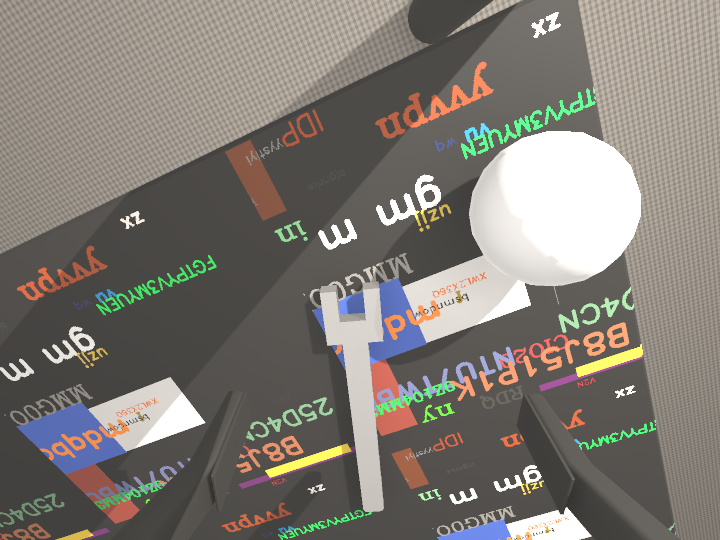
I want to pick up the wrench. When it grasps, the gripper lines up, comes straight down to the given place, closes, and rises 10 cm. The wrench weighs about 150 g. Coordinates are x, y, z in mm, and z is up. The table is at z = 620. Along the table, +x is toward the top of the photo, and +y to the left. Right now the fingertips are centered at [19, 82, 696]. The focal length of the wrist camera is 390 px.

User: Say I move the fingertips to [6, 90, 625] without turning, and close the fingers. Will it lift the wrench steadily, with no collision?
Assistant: Yes.

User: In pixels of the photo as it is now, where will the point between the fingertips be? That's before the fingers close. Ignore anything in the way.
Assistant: [362, 330]

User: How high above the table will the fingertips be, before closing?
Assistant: 5 mm
